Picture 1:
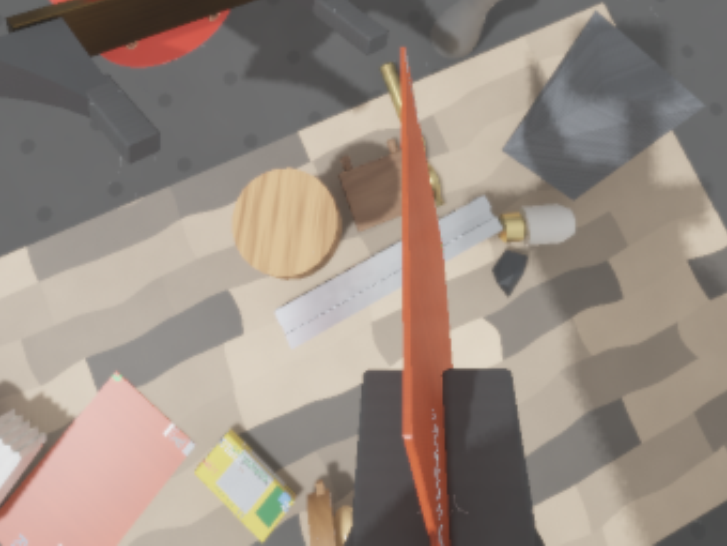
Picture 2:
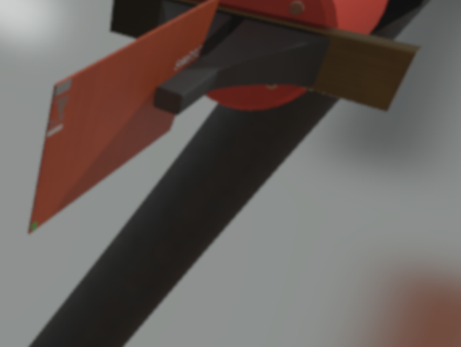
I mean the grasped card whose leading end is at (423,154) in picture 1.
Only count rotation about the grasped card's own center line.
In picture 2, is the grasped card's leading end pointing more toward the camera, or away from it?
Toward
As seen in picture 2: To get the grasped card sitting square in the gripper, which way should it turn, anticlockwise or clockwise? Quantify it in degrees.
Anticlockwise, 7 degrees
